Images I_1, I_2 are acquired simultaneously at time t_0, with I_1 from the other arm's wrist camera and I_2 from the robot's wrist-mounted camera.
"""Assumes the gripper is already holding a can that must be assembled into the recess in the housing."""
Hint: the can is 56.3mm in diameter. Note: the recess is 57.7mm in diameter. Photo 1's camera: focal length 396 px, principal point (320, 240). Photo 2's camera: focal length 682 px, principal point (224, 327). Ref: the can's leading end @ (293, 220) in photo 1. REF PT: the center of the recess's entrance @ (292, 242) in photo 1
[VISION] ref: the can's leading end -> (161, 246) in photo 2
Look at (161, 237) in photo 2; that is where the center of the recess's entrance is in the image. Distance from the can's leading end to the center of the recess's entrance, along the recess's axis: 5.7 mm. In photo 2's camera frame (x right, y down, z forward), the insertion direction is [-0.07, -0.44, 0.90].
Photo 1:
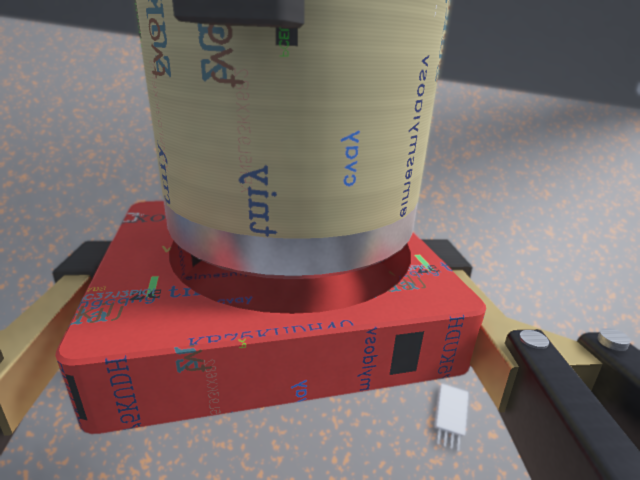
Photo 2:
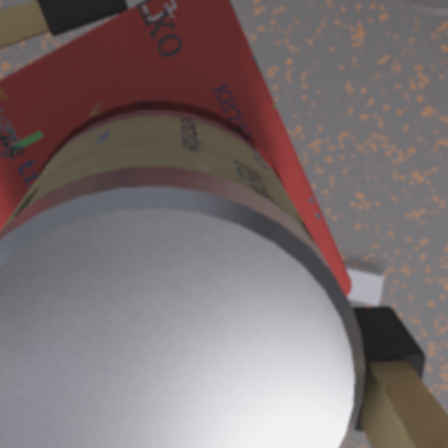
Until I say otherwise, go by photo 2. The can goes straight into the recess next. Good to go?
Yes. It's lined up and straight, so slide it straight in.
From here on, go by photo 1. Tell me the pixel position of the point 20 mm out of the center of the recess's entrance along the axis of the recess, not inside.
(293, 162)
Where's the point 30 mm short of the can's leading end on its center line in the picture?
(294, 87)
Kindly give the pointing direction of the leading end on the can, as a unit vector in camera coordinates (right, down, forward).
[-0.04, 0.89, 0.45]
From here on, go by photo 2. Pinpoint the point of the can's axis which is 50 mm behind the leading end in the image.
(158, 360)
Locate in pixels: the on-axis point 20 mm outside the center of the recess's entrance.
(160, 271)
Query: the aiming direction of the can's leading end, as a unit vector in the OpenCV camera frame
[-0.07, -0.44, 0.90]
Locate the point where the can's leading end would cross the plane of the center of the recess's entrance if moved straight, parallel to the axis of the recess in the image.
(161, 237)
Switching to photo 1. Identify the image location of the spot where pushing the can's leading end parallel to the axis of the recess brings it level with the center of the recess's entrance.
(292, 242)
